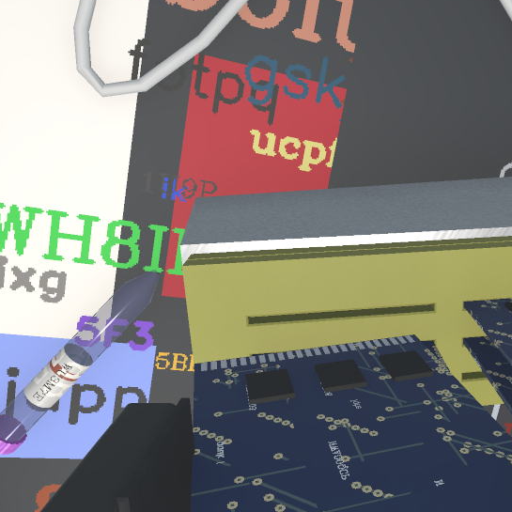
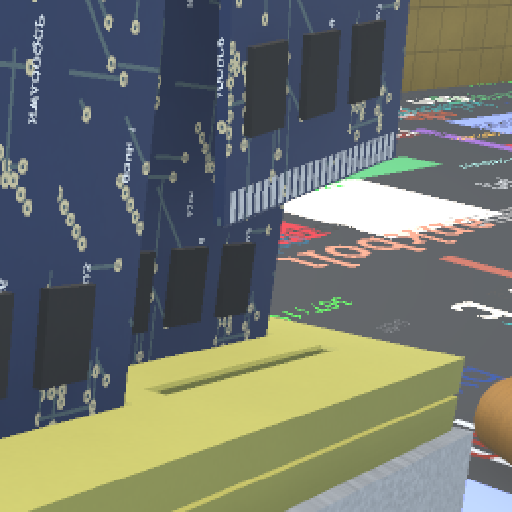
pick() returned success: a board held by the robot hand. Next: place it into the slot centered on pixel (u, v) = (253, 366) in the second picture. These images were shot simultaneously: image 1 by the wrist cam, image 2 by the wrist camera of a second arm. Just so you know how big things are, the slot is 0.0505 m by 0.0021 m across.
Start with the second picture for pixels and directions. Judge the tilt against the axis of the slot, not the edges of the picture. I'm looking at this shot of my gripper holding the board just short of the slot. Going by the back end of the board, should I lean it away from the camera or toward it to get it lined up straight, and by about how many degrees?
Away from the camera, 9°

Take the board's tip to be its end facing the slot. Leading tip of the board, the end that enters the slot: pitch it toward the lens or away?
Toward the lens

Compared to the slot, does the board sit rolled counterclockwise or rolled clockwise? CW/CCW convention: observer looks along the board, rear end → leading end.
Clockwise

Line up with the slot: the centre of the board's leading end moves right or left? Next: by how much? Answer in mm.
Left, 4.7 mm

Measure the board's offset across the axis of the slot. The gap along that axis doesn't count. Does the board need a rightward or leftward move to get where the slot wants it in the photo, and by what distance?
Leftward, 4.7 mm

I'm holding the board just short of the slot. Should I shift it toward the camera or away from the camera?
I should shift it toward the camera.

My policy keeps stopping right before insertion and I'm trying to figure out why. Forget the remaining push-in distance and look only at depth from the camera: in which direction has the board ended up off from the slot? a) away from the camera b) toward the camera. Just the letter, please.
a

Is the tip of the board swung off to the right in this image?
Yes.

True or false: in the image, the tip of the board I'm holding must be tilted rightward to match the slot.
False
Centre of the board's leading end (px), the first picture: [311, 351]
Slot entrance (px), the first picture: [343, 314]
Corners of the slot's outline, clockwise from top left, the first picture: [247, 317], [434, 304], [434, 311], [248, 324]
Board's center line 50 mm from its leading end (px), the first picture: [381, 507]
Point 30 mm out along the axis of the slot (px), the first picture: [353, 367]
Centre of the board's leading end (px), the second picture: [313, 189]
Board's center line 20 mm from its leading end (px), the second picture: [323, 27]
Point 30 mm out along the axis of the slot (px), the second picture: [284, 129]
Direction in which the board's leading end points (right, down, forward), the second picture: [-0.05, 0.88, 0.47]
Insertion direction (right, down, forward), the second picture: [-0.14, 0.94, 0.32]
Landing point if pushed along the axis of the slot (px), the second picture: [289, 360]
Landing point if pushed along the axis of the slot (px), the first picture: [309, 312]

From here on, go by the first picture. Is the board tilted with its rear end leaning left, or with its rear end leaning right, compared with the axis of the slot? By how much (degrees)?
Right, 10°

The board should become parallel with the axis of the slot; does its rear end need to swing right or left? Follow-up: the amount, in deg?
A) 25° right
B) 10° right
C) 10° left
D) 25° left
C
